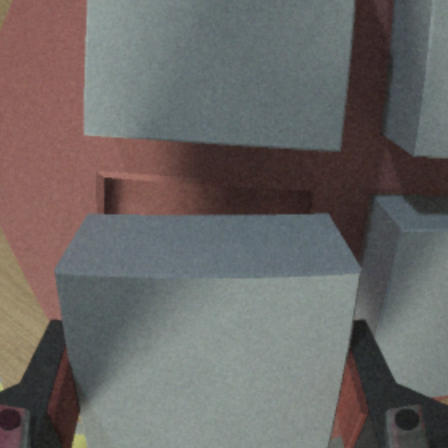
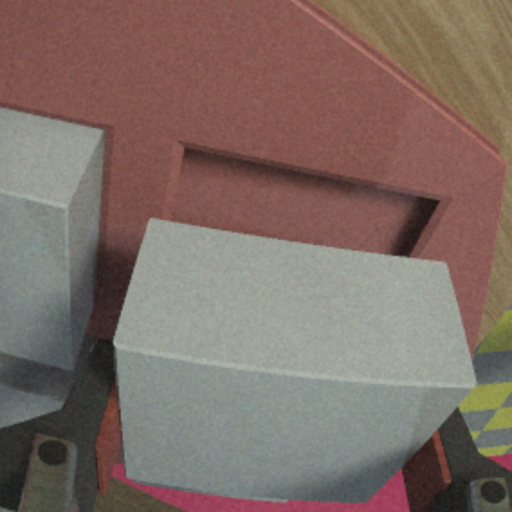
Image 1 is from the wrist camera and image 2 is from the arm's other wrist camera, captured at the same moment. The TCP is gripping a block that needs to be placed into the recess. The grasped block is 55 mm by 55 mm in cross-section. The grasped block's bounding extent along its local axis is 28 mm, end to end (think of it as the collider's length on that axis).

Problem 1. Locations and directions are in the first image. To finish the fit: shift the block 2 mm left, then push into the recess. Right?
No. Turn the block 4° clockwise, as seen from its back end. Then make that move, and push it straight in.
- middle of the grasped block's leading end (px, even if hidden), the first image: [208, 315]
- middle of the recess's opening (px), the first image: [202, 279]
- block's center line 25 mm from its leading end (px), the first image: [208, 381]
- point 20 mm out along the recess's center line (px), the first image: [200, 319]
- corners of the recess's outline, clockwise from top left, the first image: [103, 178], [314, 192], [287, 359], [107, 347]
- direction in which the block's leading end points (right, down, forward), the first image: [0.00, -0.21, 0.98]
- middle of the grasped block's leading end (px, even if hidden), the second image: [275, 331]
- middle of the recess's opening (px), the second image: [284, 269]
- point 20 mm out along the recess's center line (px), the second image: [284, 337]
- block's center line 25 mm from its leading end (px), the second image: [271, 436]
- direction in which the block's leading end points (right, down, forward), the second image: [0.03, -0.56, 0.83]
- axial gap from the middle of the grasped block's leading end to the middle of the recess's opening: 18 mm
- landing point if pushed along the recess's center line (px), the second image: [276, 268]
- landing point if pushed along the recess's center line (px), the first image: [209, 279]

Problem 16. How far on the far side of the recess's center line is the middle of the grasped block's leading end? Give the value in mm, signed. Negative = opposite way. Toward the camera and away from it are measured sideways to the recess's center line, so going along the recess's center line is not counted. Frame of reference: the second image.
0
